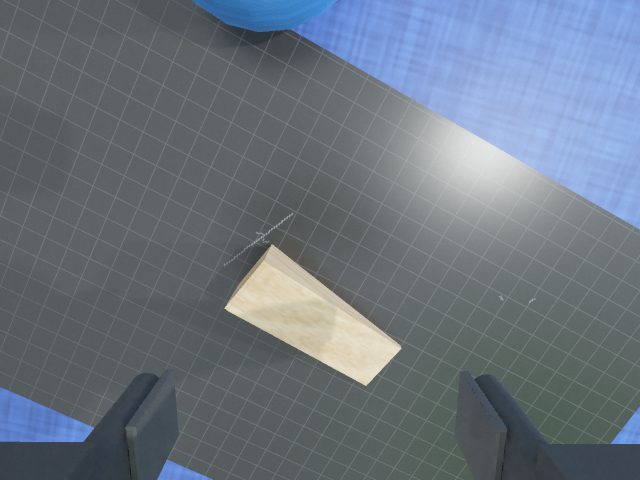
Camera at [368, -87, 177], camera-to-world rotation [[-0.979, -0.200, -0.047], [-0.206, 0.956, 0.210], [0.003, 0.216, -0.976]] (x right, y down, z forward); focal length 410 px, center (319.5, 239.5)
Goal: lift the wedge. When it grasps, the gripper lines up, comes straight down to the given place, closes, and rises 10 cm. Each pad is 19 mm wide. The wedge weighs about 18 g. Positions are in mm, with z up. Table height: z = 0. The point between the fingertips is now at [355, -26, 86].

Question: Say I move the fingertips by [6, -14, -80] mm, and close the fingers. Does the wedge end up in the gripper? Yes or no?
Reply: No

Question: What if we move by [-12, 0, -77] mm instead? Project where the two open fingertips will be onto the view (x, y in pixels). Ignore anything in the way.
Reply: [263, 300] and [424, 301]

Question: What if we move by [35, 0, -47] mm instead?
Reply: [124, 305] and [320, 306]

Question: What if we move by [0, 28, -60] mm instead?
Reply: [217, 373] and [389, 374]
